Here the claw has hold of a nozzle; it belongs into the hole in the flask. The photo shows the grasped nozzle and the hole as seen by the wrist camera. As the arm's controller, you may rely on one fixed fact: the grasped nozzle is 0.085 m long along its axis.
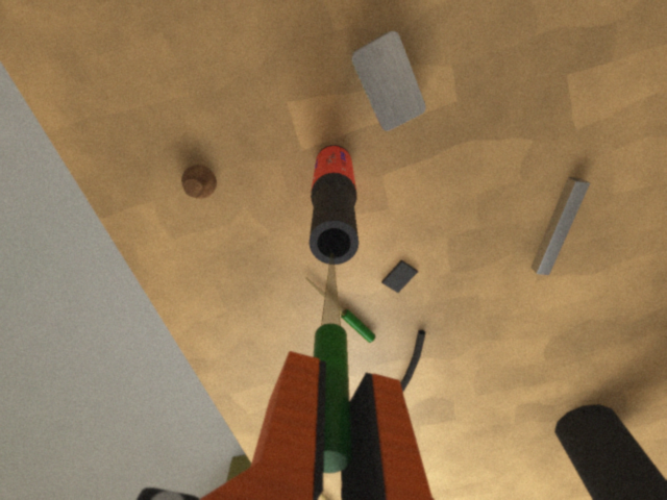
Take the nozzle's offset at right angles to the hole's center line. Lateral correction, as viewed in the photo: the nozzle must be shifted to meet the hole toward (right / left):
Right
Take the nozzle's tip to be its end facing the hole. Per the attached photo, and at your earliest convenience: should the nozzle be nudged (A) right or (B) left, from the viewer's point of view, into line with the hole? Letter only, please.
A
